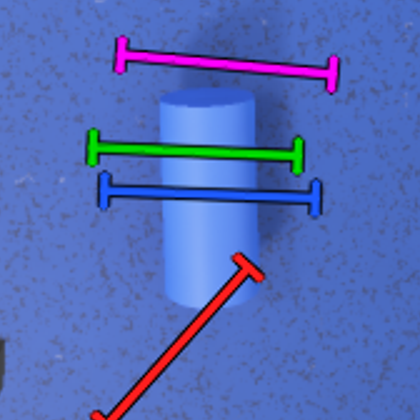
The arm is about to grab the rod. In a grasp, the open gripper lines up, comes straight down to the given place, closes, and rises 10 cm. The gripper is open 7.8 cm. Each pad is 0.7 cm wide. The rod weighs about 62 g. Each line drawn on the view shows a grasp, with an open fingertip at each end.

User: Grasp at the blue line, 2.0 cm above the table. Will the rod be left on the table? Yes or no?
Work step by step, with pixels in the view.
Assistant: Open fingertips: (104, 190) and (315, 198)
Way in: clear.
The fingers overlap it by 1.5 cm from their tips.
Width at the pads: 3.4 cm
Once gripped, the pads press on it about 5° from head-on.
Weight: about 62 g
Center of mass: (209, 192), 0.1 cm horizontally from the middle of where it's gripped
The pads can hold that.
Answer: No
